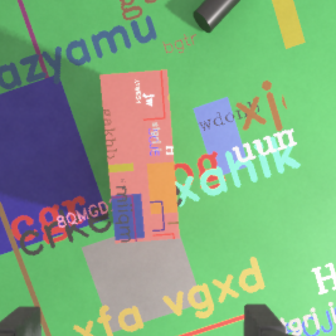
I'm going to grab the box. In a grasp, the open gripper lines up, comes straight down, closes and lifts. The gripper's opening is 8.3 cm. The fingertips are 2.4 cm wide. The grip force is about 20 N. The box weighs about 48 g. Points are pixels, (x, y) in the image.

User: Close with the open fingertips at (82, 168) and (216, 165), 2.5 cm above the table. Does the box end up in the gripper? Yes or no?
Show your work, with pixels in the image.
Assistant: Way in: clear.
The fingers overlap it by 4.5 cm from their tips.
Width at the pads: 3.3 cm
Once gripped, the pads press on it head-on.
Weight: about 48 g
Center of mass: (144, 163), 0.2 cm horizontally from the middle of where it's gripped
The pads can hold that.
Answer: Yes
